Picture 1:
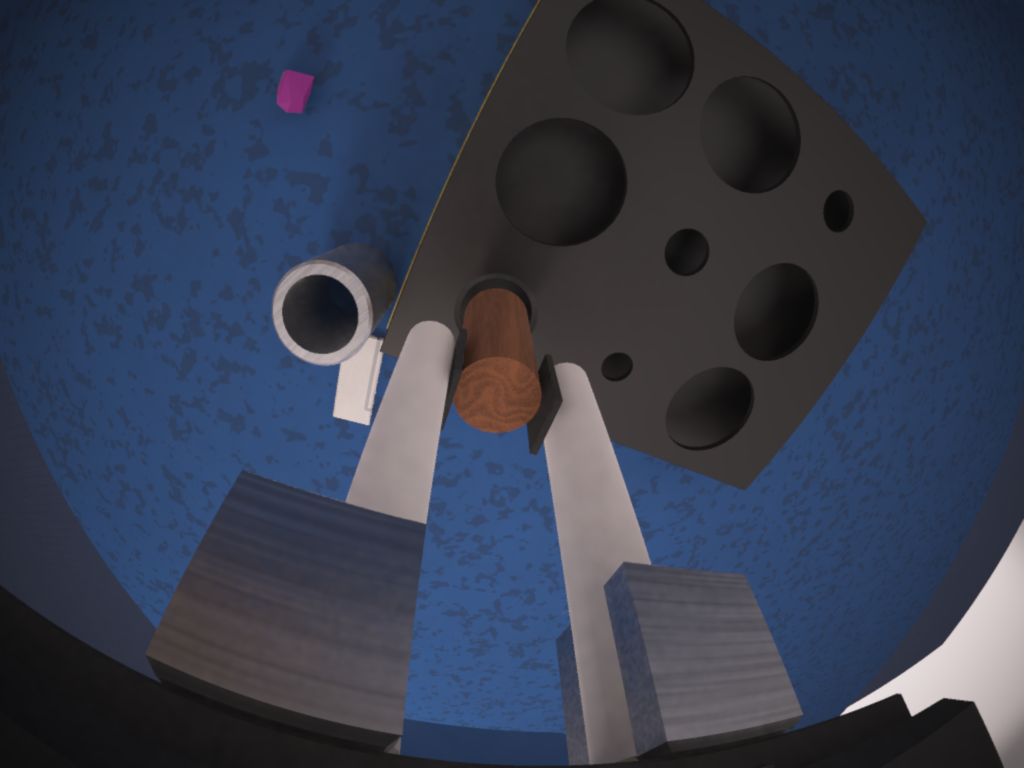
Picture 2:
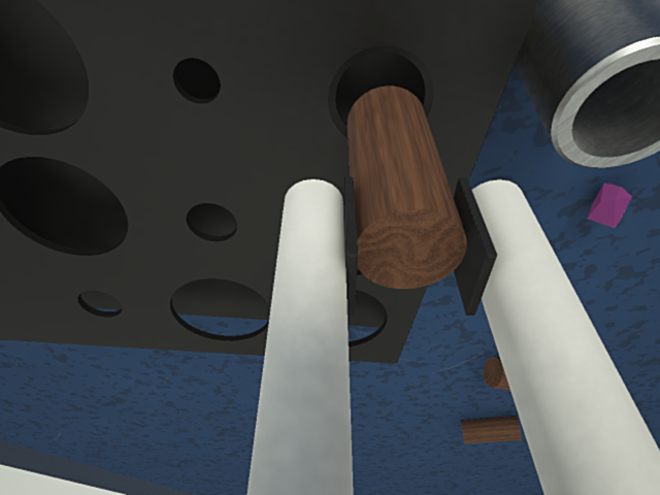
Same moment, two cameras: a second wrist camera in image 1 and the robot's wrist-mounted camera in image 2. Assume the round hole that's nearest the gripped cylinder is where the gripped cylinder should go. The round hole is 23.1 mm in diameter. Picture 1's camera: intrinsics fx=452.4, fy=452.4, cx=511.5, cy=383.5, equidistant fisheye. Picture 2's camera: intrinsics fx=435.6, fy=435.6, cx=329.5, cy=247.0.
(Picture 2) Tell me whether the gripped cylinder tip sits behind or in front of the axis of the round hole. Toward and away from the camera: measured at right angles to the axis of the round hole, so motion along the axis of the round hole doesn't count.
Behind
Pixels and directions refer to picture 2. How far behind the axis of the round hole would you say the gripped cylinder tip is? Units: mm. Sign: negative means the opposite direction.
2.0
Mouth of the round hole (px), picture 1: (496, 313)
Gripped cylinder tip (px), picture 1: (496, 318)
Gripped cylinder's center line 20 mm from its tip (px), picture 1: (496, 346)
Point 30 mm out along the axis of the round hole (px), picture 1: (496, 355)
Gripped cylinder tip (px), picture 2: (385, 123)
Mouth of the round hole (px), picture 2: (380, 100)
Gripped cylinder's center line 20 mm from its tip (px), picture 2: (394, 169)
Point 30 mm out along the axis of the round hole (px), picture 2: (392, 165)
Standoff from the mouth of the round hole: 8.7 mm
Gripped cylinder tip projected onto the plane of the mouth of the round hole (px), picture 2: (382, 107)
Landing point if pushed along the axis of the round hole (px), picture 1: (495, 308)
